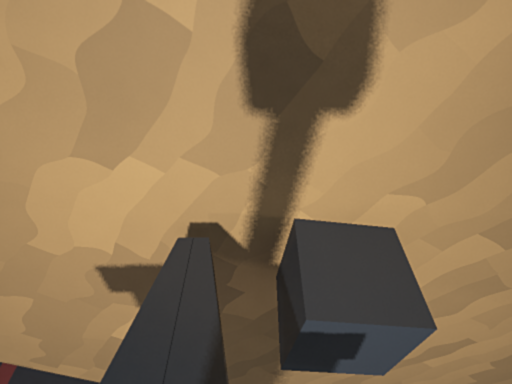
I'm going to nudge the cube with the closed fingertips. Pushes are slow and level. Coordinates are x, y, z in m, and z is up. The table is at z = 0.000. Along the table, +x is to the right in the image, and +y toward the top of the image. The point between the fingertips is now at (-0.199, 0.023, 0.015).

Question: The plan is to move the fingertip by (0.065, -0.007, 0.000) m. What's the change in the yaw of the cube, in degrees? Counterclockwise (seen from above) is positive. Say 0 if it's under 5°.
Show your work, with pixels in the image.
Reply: The push goes from (196, 249) to (346, 259).
In the image, it goes mostly right.
The center of mass is at (338, 297). Projected to the push's height, it's at (335, 279).
The push's line passes above the center of mass.
Pushing right, above the center of mass, turns it clockwise.
Answer: -37
